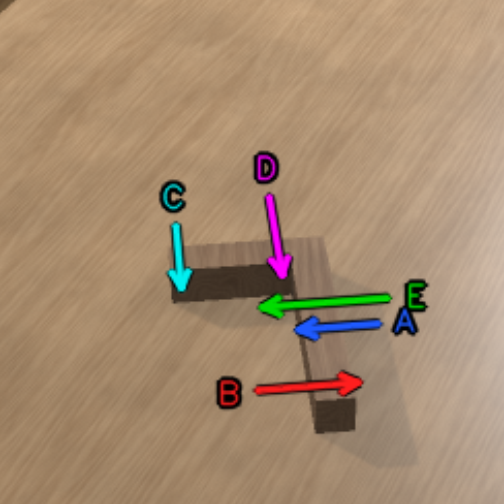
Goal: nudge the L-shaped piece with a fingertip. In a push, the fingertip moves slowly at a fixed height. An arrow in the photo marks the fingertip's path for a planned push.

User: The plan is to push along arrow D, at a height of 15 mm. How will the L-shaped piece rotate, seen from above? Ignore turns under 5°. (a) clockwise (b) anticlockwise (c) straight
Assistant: c
